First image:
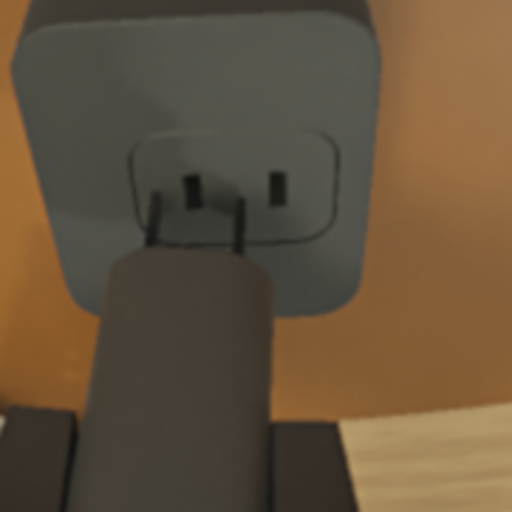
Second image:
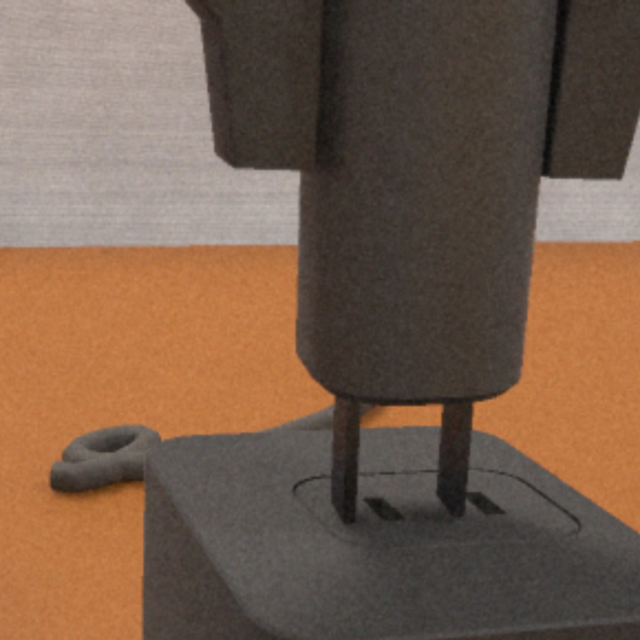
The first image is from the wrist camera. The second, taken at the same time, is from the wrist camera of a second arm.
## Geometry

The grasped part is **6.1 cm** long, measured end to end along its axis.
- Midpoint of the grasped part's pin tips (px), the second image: [396, 511]
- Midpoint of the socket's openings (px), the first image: [235, 191]
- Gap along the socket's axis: 1 mm
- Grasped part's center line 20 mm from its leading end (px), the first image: [187, 316]
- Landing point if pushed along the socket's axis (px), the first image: [198, 203]
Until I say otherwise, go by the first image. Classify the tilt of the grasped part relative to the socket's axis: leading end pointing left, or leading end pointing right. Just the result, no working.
Right
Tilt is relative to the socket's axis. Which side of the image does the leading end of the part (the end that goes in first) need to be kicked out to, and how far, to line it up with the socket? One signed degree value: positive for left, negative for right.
3°
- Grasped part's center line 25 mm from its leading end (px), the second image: [409, 297]
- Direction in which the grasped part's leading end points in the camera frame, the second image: [-0.02, 0.91, 0.41]
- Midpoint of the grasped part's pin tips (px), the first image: [198, 206]
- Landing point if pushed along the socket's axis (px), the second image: [396, 515]
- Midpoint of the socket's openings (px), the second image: [433, 505]
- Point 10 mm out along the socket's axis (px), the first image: [235, 241]
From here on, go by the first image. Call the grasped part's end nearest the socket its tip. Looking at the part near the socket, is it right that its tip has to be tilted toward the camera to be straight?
No
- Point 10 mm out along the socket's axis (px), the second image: [441, 424]
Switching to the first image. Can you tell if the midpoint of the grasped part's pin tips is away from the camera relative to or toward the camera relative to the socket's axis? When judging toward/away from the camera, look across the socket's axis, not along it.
Away
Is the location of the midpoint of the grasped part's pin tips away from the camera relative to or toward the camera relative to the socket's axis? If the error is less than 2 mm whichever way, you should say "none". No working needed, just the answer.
Away
